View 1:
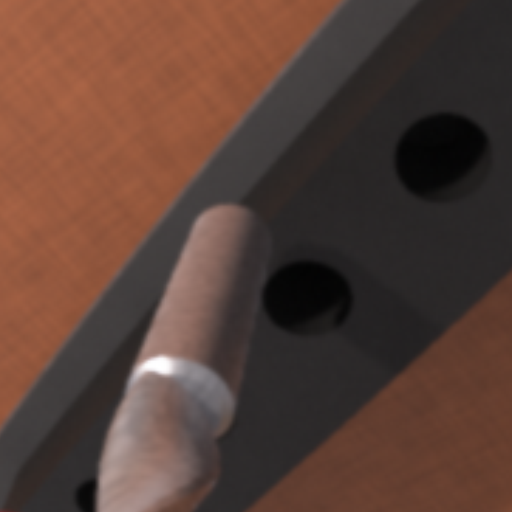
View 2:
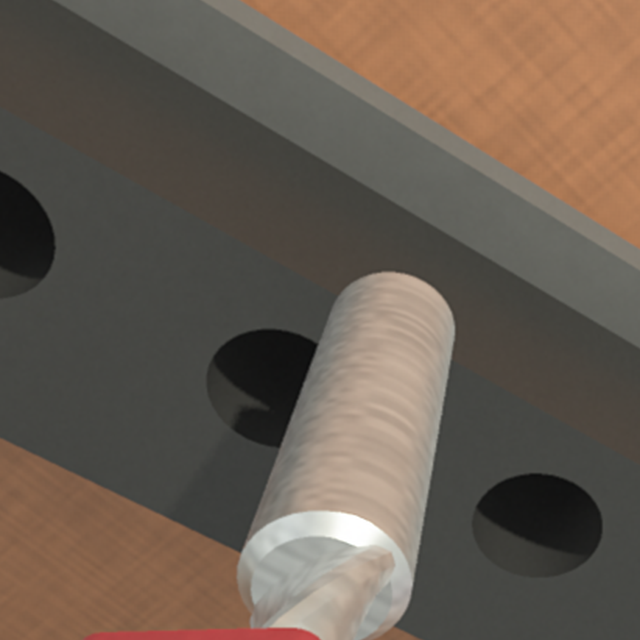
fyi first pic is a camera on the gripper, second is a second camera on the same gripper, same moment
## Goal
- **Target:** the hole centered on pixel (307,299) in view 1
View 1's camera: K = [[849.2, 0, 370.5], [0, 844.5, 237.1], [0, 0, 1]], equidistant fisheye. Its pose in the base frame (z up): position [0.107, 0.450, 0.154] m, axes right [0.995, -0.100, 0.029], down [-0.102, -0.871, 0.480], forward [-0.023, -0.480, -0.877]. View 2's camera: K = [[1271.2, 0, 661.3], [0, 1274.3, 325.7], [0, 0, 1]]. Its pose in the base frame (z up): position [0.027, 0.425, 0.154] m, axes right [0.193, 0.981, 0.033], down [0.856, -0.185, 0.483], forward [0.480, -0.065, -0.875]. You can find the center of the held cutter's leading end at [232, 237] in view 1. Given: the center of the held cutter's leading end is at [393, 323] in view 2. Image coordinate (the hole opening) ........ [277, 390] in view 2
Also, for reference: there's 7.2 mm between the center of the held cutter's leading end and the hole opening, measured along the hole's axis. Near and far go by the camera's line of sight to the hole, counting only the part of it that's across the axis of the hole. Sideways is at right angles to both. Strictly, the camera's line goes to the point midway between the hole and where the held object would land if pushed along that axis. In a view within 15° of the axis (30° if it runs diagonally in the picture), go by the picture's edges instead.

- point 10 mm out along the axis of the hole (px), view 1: [305, 333]
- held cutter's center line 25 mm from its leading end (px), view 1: [204, 325]
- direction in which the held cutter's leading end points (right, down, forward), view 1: [0.00, -0.45, 0.89]
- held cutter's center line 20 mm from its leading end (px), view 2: [366, 426]
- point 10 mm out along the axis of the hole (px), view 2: [255, 441]
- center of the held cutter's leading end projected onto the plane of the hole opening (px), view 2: [404, 290]
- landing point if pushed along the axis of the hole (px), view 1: [237, 216]

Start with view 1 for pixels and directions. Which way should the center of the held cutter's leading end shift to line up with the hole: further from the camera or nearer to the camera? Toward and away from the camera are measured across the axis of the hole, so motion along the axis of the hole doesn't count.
further

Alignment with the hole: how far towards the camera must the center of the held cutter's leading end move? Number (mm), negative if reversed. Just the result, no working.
-13.9

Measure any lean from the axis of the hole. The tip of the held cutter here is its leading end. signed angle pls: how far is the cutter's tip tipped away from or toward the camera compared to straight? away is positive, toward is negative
+1.8°

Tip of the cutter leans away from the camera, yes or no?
Yes

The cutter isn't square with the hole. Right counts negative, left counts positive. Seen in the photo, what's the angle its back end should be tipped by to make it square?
-2.2°

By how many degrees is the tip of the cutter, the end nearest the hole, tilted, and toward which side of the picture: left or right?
2.2° to the right

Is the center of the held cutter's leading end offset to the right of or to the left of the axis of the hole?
left

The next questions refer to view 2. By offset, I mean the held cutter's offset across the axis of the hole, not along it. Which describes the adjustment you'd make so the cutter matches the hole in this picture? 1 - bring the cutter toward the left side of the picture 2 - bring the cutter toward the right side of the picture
1

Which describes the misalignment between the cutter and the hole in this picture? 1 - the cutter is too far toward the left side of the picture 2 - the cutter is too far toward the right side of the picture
2
